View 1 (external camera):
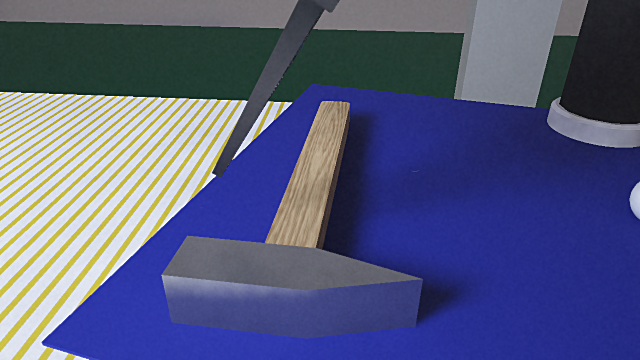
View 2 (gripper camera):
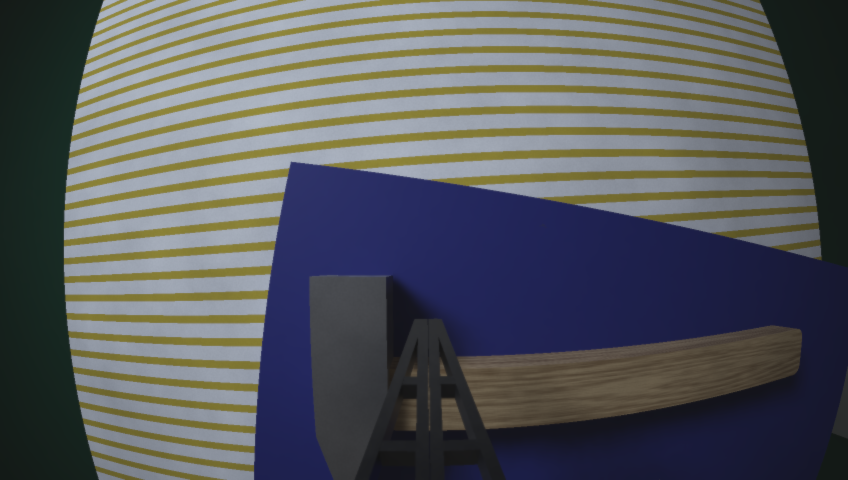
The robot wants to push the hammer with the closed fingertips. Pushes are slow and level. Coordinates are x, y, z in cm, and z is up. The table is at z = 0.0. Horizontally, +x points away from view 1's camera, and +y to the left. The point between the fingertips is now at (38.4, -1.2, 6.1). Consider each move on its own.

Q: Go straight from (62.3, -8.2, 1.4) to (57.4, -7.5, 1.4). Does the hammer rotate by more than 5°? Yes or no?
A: No

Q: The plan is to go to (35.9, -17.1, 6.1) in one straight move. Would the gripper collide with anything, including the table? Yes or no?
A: No
